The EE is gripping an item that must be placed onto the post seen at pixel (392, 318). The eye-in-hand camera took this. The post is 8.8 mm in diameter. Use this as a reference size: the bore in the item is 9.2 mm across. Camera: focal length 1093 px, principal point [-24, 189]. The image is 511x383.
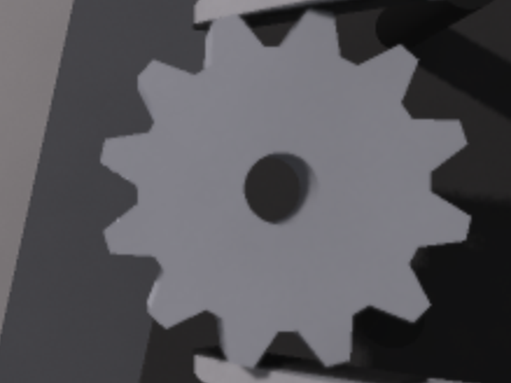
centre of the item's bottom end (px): [266, 189]
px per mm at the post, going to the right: 7.2
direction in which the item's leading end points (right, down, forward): [0.15, 0.01, 0.99]
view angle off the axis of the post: 13 degrees
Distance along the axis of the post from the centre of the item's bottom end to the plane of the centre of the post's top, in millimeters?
Can't tell exactly when looking along the axis: probably 0 to 12 mm. A side view would help.
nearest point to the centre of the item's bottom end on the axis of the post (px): [404, 324]
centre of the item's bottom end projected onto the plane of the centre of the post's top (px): [261, 189]
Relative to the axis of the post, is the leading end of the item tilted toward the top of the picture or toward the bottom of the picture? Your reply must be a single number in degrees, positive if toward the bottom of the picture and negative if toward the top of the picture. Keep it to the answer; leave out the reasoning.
0
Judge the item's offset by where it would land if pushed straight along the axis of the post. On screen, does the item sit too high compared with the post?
Yes
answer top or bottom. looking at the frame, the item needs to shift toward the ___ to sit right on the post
bottom
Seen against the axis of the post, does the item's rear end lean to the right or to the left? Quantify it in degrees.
right, 1 degree
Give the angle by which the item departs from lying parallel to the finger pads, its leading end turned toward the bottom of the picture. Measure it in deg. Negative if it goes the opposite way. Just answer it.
0
